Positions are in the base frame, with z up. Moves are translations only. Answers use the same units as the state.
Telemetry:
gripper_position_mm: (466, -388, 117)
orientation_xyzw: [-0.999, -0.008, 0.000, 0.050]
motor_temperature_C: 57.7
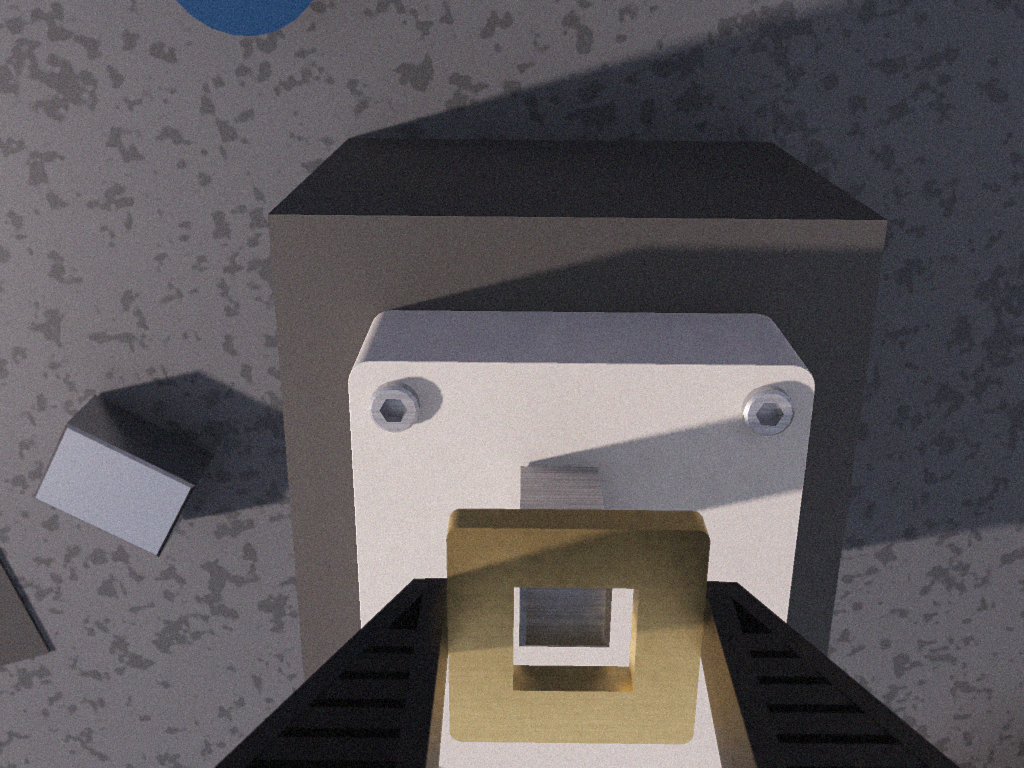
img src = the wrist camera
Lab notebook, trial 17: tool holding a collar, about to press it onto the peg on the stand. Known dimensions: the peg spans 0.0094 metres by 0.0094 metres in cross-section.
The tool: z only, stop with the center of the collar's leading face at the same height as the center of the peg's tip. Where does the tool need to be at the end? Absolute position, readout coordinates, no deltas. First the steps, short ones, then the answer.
Now at (466, -388, 117)
Move by (0, 0, -1)
x: 466 + 0 = 466
y: -388 + 0 = -388
z: 117 - 1 = 116
Answer: (466, -388, 116)
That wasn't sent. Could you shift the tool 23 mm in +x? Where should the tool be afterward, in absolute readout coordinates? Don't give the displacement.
(489, -388, 117)
